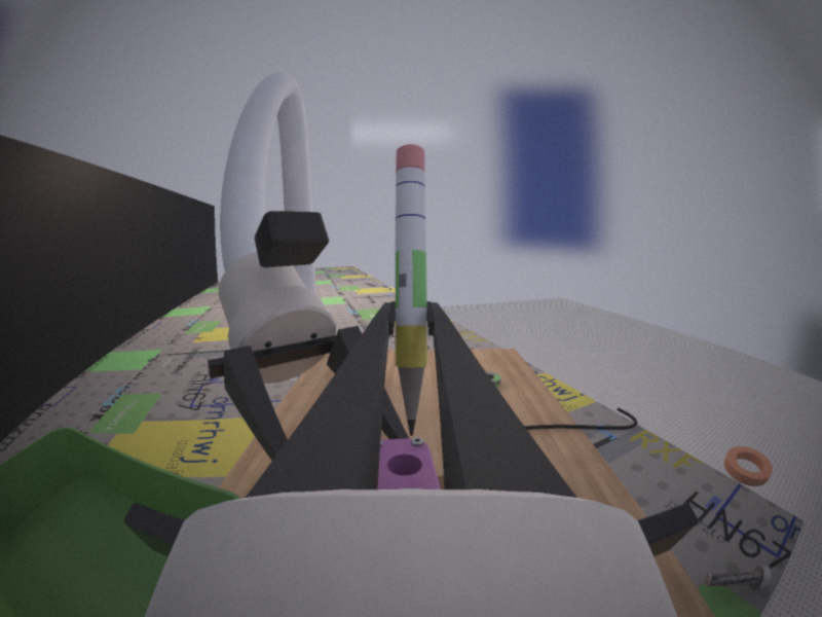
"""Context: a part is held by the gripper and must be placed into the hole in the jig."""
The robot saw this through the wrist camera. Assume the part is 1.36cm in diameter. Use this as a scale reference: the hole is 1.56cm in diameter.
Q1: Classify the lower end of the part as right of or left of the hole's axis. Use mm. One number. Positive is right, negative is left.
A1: 3.1

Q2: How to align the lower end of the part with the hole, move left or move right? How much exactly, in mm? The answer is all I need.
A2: 3.1 mm left

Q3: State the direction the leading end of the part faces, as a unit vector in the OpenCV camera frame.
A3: [0.00, 1.00, -0.07]

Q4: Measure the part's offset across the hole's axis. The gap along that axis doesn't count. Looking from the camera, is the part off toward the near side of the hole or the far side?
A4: Far side

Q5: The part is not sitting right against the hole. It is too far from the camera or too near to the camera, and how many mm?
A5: Too far from the camera, by 3.9 mm.

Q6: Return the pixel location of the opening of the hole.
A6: (404, 464)

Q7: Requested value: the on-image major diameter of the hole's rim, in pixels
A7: 35

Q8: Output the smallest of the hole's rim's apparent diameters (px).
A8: 21

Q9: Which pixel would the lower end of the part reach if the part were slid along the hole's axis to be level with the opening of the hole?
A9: (411, 459)

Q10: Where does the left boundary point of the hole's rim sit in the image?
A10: (386, 464)

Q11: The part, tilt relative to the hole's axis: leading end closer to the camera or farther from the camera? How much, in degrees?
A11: 17 deg closer

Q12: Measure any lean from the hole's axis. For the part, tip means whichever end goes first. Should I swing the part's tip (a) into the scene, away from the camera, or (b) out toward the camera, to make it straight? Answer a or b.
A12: a

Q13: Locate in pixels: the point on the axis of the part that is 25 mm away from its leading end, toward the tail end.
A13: (411, 378)
